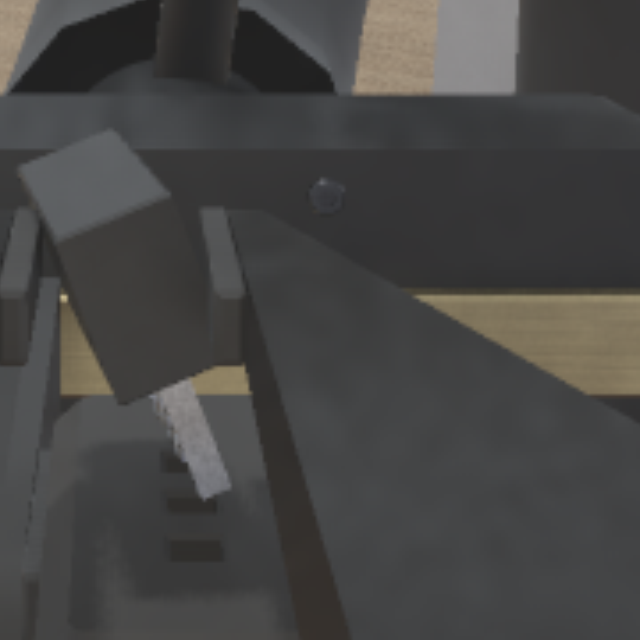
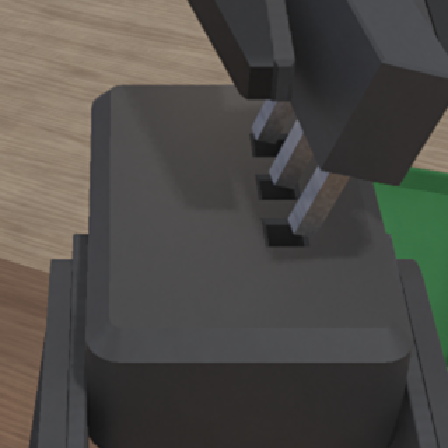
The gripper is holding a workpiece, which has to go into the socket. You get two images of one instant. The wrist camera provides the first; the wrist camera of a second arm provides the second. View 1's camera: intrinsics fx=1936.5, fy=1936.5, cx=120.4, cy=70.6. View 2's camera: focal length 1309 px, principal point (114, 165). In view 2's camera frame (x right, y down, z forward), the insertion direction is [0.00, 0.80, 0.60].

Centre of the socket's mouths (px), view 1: (192, 501)
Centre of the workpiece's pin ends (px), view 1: (193, 450)
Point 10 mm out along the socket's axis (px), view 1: (193, 380)
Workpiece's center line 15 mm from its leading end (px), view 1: (127, 282)
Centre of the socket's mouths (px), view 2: (278, 187)
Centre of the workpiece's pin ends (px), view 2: (281, 180)
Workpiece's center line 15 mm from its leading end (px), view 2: (342, 70)
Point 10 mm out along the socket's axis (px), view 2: (284, 113)
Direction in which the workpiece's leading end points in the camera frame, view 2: [-0.35, 0.76, 0.55]
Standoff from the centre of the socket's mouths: 3.1 mm
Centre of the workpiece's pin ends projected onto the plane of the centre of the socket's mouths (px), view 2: (279, 202)
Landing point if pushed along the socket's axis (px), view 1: (192, 487)

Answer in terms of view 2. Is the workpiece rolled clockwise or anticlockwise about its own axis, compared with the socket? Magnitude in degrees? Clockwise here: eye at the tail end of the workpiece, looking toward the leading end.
Anticlockwise, 10°

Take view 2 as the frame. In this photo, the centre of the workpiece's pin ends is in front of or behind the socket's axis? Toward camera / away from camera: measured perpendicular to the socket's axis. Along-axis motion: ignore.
In front

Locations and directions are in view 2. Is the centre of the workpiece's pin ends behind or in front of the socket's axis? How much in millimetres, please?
In front, 2.7 mm

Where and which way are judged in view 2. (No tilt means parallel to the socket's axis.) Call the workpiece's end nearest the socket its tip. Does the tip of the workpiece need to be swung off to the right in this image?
Yes.

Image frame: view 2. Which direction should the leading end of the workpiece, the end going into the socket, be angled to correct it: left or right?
right

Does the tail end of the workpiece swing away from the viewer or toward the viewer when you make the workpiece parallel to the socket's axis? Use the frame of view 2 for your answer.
Toward

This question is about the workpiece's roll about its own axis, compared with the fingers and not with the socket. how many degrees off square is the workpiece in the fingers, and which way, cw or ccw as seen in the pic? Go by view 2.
10° ccw

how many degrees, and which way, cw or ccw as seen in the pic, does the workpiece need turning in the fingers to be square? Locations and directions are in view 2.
10° cw

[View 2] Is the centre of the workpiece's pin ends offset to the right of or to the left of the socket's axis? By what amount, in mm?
Right, 0.3 mm

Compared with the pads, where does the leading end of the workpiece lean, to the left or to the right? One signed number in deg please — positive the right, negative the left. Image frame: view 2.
-20
